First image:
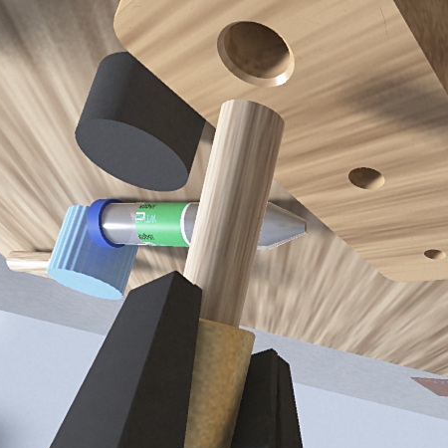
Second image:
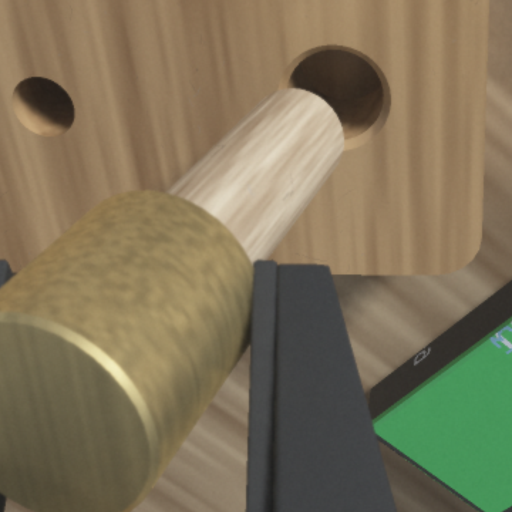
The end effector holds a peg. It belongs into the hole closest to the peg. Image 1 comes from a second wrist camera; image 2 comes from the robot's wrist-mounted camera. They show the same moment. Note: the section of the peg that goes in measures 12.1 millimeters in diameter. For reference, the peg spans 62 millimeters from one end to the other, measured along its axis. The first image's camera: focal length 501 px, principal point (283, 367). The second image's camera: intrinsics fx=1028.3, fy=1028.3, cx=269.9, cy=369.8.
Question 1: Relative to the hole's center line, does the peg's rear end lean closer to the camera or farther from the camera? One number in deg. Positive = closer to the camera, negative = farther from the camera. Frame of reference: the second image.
4
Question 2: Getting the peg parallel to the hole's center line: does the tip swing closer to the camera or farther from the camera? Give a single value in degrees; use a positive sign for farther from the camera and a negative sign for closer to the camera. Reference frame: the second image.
-4
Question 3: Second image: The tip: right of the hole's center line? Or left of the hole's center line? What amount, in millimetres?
3 mm left
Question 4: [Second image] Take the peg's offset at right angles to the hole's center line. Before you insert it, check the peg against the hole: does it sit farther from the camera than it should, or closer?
Farther
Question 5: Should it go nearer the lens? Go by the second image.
Yes
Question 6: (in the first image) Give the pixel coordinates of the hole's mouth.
(255, 56)
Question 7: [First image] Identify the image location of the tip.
(253, 117)
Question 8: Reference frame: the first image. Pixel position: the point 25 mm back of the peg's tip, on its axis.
(223, 249)
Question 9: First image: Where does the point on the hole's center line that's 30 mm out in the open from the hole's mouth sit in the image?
(213, 200)
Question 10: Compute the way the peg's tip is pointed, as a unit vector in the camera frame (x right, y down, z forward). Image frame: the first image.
[0.22, -0.97, -0.01]
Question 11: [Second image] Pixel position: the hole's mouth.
(333, 99)
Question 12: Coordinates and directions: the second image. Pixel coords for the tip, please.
(296, 137)
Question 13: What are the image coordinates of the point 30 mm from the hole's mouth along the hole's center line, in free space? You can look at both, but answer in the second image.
(301, 225)
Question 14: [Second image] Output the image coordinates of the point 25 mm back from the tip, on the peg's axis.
(220, 222)
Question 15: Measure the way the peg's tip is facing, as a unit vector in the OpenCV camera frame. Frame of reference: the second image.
[0.33, -0.53, 0.79]
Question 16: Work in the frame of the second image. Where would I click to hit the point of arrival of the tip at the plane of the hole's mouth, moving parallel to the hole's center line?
(307, 98)
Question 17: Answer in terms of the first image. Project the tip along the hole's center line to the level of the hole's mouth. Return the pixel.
(266, 70)
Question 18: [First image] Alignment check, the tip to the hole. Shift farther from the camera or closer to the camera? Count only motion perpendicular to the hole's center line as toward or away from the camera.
closer
